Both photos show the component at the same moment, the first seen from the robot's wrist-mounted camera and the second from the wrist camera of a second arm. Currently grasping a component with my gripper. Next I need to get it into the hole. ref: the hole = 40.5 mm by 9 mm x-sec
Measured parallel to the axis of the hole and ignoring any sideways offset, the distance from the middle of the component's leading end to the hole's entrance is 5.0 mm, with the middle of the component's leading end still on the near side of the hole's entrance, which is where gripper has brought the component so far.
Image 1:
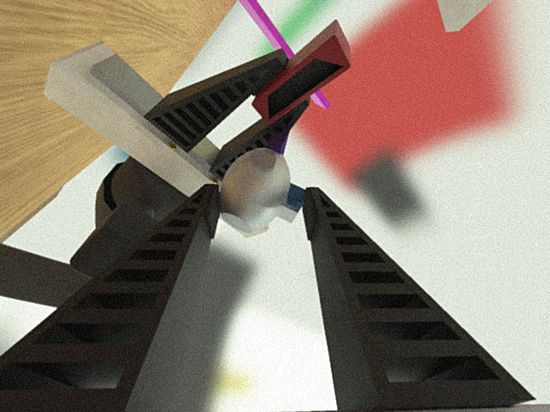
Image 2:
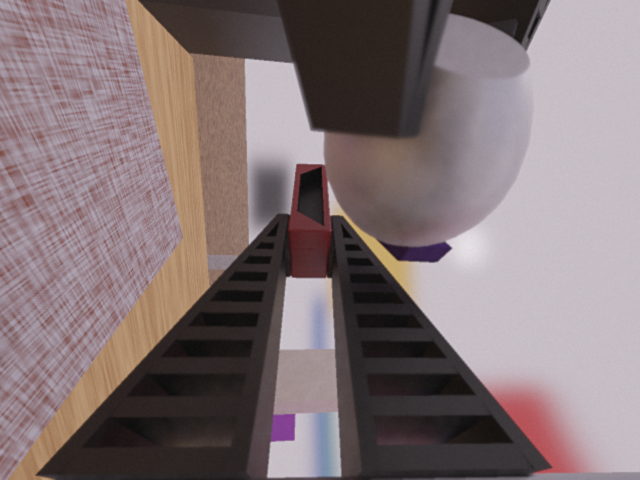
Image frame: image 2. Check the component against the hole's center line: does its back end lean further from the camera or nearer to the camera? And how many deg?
17 degrees nearer
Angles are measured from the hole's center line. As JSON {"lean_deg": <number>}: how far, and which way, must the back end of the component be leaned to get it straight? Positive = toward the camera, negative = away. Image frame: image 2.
{"lean_deg": -17}
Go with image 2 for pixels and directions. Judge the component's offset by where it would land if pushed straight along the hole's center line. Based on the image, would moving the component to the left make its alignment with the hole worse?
No
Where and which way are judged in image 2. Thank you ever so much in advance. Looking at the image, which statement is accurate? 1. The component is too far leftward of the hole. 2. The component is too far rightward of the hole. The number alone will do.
2
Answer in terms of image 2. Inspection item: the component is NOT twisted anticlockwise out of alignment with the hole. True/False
False
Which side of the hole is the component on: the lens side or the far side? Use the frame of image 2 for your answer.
the lens side
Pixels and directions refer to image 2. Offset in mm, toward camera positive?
22 mm
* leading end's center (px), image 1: [277, 151]
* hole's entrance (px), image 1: [295, 87]
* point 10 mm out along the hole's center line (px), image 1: [292, 98]
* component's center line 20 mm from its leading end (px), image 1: [261, 179]
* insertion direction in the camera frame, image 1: [0.20, -0.77, 0.61]
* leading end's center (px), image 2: [376, 225]
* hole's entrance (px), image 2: [310, 191]
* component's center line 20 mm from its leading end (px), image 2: [398, 176]
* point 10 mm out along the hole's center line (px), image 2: [311, 166]
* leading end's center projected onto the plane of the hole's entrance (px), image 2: [373, 237]
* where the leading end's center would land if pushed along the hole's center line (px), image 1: [279, 145]
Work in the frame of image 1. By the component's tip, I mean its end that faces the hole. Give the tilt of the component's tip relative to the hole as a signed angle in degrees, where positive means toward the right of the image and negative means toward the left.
+10°
